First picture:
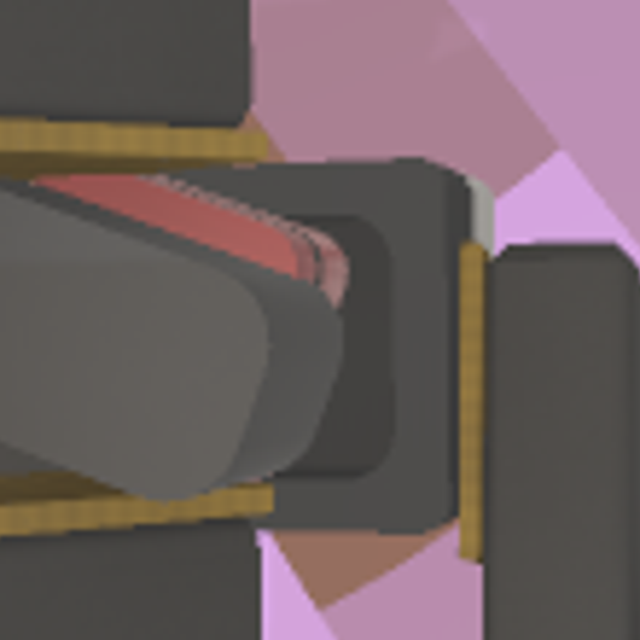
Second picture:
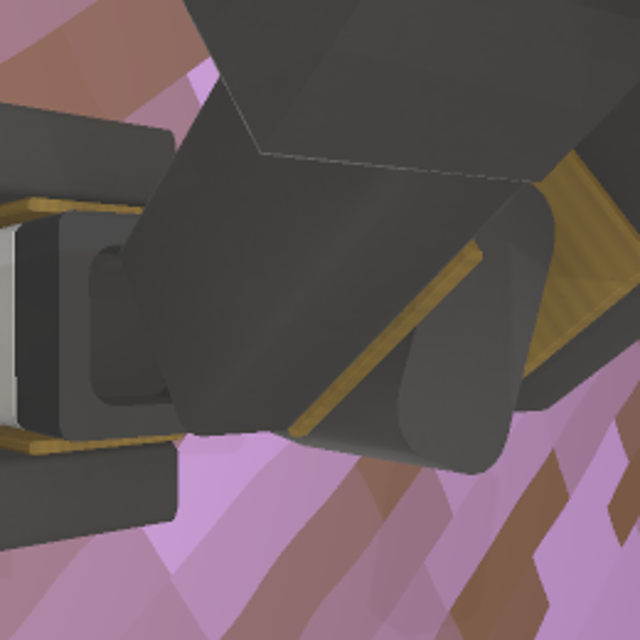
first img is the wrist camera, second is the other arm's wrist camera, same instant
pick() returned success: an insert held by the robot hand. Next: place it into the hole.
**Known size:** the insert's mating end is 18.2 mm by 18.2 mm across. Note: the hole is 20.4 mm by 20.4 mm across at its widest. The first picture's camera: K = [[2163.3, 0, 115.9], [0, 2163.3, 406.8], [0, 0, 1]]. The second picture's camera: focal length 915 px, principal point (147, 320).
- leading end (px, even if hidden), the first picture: (198, 326)
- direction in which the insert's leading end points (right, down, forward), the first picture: [0.30, -0.04, 0.95]
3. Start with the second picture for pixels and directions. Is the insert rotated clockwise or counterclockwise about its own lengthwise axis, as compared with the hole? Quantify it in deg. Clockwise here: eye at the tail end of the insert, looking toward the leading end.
clockwise, 21°
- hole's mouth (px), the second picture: (160, 325)
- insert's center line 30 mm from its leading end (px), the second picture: (447, 315)
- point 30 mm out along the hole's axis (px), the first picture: (152, 356)
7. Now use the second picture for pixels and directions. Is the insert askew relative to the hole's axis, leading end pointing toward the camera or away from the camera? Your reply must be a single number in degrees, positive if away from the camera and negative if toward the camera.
0
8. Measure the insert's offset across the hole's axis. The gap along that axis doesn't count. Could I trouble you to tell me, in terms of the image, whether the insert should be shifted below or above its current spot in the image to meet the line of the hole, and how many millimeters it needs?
Below, 1 mm
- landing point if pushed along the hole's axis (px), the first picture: (254, 325)
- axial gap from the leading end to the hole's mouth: 16 mm
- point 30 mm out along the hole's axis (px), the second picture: (309, 324)
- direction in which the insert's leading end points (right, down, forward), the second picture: [-0.49, 0.01, 0.87]
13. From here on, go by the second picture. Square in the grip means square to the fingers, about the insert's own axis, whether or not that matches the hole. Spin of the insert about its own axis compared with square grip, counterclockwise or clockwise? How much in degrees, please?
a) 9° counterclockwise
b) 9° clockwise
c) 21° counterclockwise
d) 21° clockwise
d
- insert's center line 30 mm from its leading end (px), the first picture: (59, 329)
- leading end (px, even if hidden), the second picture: (245, 318)
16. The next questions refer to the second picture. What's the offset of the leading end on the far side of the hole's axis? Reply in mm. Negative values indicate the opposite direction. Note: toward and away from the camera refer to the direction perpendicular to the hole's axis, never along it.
2
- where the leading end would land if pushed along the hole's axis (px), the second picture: (172, 319)
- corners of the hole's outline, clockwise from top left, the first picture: (135, 221), (391, 212), (395, 480), (140, 479)
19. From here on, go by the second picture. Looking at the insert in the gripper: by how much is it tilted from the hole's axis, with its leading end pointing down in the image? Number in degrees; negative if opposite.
0
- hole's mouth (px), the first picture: (263, 349)
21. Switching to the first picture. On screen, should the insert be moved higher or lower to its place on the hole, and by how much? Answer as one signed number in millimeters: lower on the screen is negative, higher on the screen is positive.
-2 mm
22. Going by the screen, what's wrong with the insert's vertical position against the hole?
It's high
